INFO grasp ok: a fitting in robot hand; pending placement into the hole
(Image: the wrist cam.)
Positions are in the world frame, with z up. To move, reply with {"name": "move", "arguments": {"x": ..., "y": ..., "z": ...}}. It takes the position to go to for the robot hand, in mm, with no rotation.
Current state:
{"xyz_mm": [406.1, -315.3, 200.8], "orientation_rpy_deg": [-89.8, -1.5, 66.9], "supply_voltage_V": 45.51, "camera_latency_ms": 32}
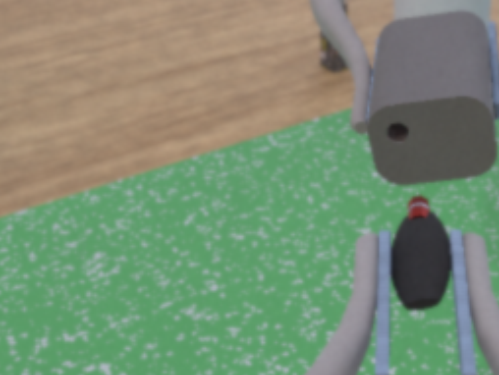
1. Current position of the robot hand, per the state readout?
[406.1, -315.3, 200.8]
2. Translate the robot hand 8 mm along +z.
{"name": "move", "arguments": {"x": 406.1, "y": -315.3, "z": 208.8}}
